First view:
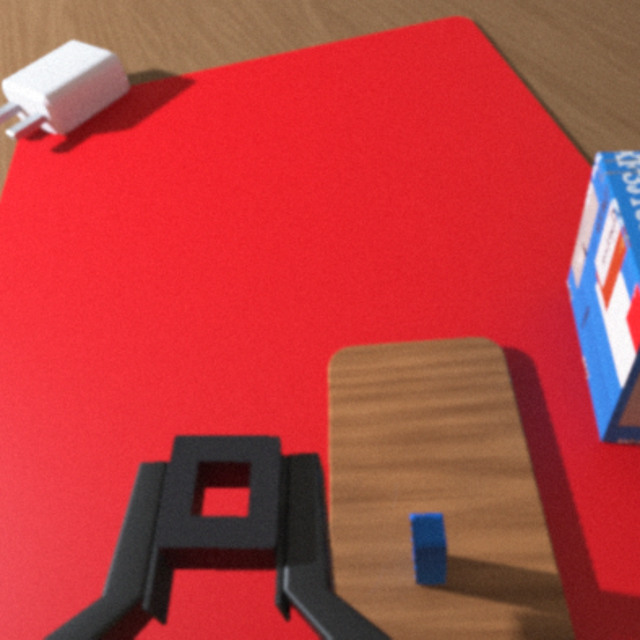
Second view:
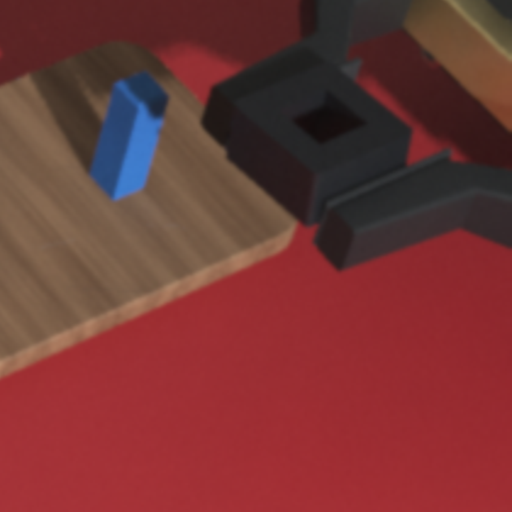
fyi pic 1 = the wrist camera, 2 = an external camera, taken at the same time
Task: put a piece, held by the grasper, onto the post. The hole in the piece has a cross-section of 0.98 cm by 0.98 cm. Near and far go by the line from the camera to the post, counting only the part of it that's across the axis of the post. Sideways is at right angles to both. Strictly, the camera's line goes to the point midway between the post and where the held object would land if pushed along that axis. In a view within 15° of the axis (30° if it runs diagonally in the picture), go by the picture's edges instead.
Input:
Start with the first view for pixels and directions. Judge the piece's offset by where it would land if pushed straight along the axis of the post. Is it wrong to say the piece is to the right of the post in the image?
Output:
Yes
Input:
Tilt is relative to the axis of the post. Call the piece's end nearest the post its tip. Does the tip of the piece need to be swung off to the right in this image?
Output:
Yes.
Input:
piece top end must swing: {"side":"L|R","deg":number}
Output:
{"side":"L","deg":8}
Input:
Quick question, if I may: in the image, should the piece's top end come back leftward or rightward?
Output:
It should come back 8° leftward.
